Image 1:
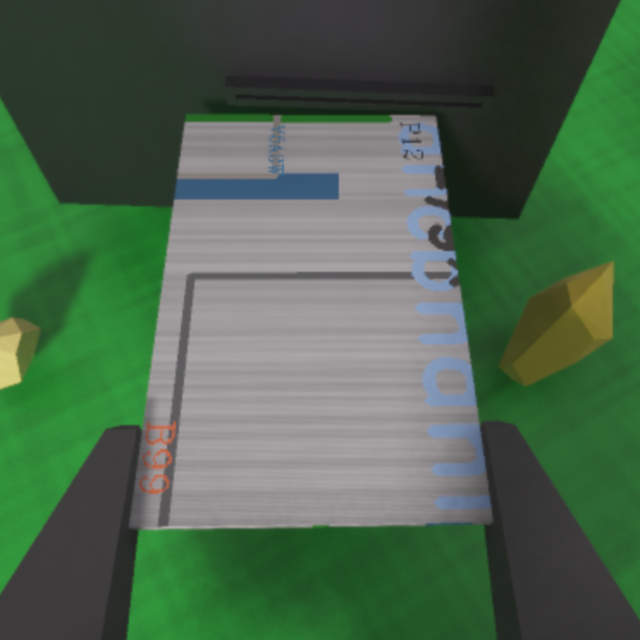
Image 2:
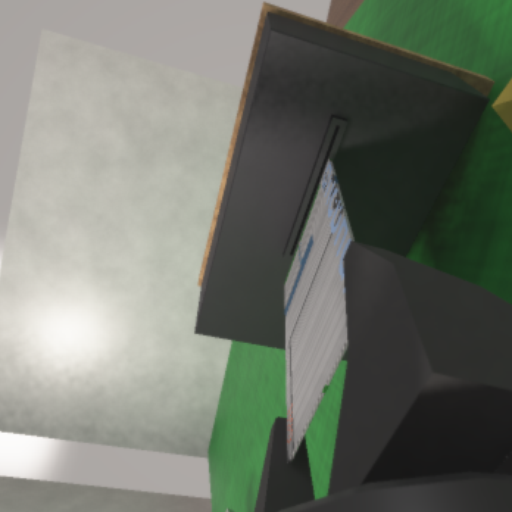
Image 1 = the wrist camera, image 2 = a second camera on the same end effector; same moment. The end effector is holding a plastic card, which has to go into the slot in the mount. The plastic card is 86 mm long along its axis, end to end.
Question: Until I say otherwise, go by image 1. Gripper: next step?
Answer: Tilt the plastic card's back end 2.4° left and 3.4° away from the camera, pivoting on its leading end. Move the plastic card 10.3 mm right. Then push it straight in.
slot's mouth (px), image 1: (359, 101)
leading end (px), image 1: (311, 115)
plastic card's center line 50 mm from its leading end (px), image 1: (312, 316)
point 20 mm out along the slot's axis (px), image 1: (358, 173)
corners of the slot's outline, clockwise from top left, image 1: (240, 94), (477, 103), (476, 107), (240, 98)
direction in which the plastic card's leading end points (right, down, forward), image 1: [-0.02, -0.84, 0.54]
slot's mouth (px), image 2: (312, 196)
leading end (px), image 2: (306, 225)
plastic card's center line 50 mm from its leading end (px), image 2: (314, 301)
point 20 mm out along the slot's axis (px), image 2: (318, 222)
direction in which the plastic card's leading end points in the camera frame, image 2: [0.00, -0.56, 0.83]
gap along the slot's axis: 4.5 mm
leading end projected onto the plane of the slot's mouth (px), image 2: (304, 219)
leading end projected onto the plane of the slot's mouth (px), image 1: (312, 100)
